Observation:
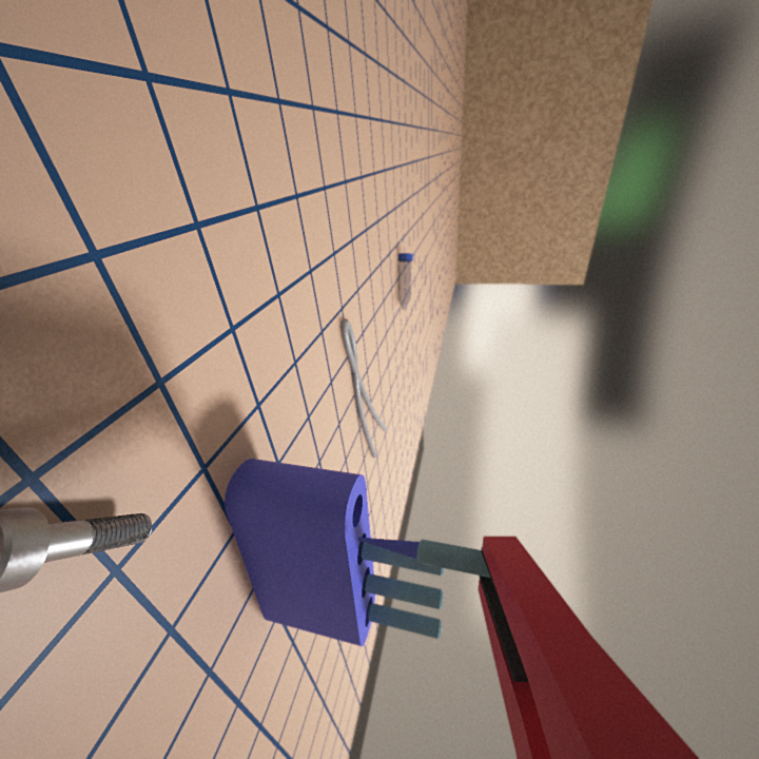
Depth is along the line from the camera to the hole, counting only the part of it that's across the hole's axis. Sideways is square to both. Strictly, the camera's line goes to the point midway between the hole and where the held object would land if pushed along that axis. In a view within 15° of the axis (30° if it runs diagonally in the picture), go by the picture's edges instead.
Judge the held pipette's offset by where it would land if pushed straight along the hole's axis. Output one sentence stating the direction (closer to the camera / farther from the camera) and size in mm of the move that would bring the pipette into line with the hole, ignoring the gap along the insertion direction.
Move it 8.5 mm farther from the camera.
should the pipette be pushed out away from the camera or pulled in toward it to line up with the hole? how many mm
pushed out away from the camera, 8.5 mm
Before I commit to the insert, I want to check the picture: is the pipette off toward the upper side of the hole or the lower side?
It's off toward the lower side in the picture.
